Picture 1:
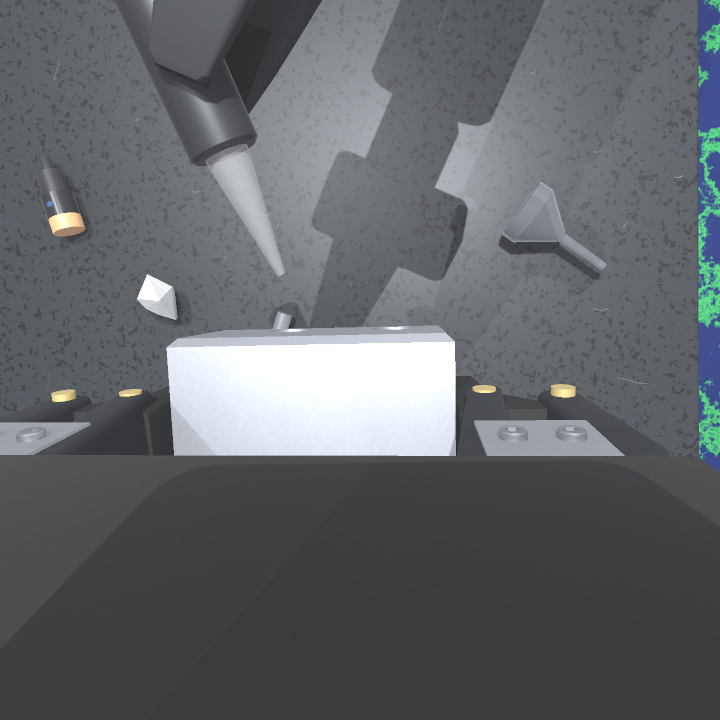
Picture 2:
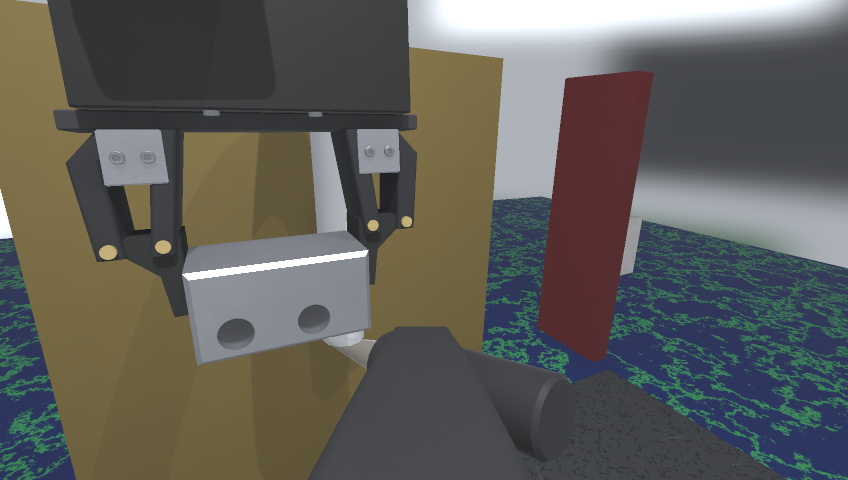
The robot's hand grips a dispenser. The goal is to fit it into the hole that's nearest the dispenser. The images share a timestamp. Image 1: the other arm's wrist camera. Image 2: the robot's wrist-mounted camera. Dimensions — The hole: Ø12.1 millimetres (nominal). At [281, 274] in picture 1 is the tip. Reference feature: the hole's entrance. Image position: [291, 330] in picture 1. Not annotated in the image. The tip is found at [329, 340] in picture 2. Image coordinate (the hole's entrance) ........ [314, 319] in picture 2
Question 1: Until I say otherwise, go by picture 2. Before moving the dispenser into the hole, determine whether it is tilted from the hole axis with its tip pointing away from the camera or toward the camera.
Away

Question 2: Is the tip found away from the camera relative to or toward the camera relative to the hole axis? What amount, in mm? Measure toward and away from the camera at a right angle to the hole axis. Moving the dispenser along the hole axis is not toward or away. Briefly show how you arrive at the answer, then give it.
Picture 2: tip at [329, 340], hole at [314, 319]
Picture 1: tip at [281, 274], hole at [291, 330]
Let g be the gap along the axis, d the offset away from picture 2's camera, and s the offset to the right in picture 2
s ≈ 1.7 mm
In picture 2 it looks 8.8 mm out along the axis: 0.47 g + 0.88 d - 0.01 s = 8.8
In picture 1 it looks 14.7 mm out along the axis: 1.0 g + 0.06 d - 0.01 s = 14.7
Solving: g = 14.6 mm, d = 2.2 mm
So: 2.2 mm away

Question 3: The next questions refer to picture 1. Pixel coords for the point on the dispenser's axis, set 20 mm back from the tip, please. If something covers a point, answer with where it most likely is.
[248, 201]

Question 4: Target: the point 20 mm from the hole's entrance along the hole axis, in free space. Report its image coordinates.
[287, 252]

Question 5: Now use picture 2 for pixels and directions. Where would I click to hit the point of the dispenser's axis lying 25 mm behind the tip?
[373, 355]

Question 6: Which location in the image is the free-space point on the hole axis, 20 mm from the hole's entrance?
[326, 344]

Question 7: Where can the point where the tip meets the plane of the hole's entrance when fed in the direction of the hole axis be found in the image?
[320, 322]

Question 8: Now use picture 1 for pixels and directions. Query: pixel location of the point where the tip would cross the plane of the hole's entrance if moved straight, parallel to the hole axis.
[284, 330]
